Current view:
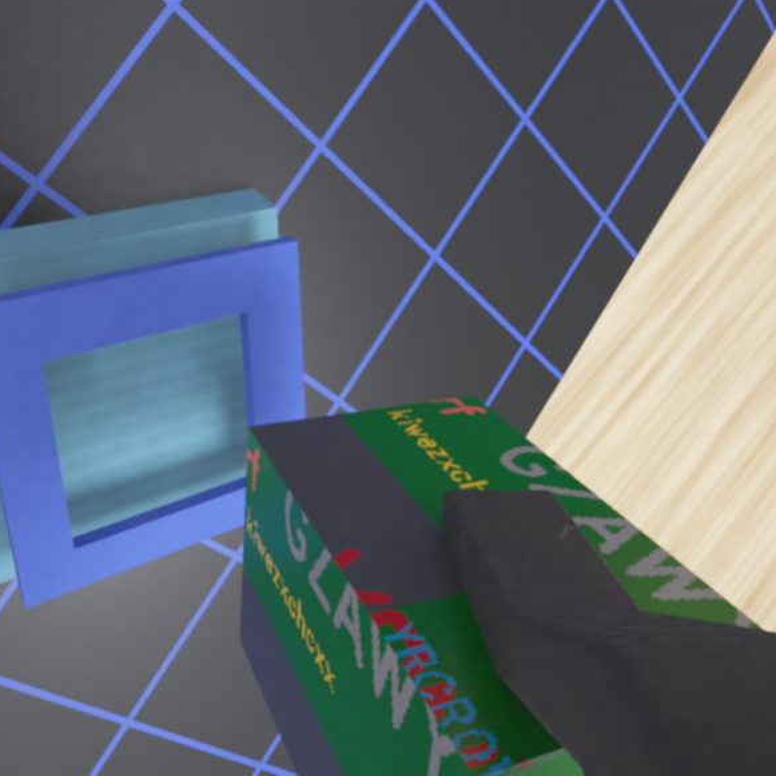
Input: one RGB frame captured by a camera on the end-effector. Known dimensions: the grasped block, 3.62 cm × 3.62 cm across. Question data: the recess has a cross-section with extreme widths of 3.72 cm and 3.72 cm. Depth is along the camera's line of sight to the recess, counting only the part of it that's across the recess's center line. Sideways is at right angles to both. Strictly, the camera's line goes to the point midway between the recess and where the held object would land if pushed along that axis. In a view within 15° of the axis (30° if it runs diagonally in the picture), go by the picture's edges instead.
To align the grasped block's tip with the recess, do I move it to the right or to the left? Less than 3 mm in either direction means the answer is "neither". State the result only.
left
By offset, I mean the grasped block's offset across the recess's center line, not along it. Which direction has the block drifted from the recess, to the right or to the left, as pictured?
It has drifted to the right.
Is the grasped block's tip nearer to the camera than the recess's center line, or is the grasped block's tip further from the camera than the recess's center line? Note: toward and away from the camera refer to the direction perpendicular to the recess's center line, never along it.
further
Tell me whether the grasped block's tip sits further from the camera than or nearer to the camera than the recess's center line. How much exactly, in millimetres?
further, 9 mm
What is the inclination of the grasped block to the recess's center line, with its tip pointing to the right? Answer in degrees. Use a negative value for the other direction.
7.7
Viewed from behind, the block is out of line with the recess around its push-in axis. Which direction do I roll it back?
Counterclockwise
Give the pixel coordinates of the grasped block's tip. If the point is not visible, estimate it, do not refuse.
(356, 515)
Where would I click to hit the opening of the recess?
(162, 428)
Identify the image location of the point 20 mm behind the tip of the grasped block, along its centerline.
(419, 600)
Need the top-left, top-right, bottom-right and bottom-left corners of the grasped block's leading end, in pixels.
(247, 425), (472, 394), (446, 589), (238, 638)
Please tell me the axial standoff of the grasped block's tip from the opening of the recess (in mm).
40 mm
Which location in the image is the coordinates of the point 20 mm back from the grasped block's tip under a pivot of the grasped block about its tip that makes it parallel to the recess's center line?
(439, 591)
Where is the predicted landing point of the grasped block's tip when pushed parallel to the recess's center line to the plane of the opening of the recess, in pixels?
(241, 408)
